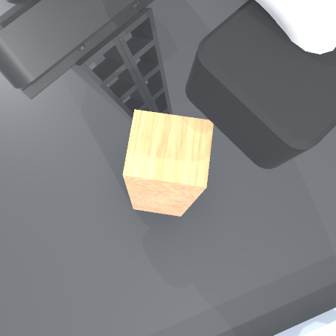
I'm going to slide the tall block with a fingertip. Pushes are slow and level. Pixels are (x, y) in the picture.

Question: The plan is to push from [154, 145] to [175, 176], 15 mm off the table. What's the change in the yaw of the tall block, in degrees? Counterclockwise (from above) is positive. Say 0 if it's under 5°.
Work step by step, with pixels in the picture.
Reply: In the picture, it goes mostly down.
The center of mass is at [163, 176]. Projected to the push's height, it's at [160, 188].
The push's line passes right of the center of mass.
Pushing down, right of the center of mass, turns it clockwise.
Answer: -16
